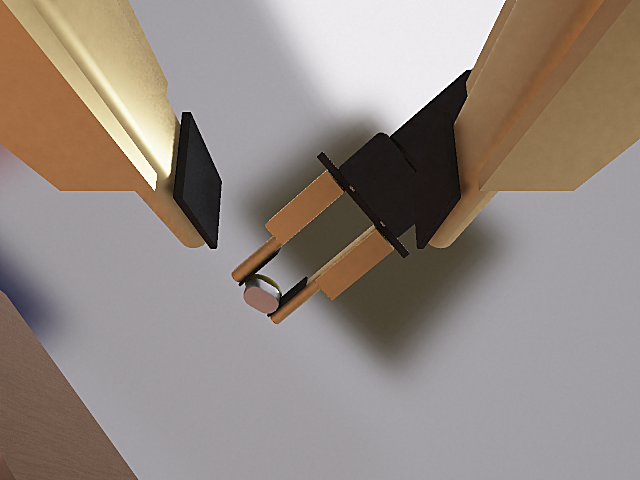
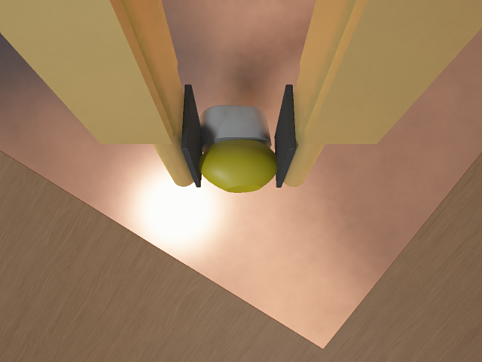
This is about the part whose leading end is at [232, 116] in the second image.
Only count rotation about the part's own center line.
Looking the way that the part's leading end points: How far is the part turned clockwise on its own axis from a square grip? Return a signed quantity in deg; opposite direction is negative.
15
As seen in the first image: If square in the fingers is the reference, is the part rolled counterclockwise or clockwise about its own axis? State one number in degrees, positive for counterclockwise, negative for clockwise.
15
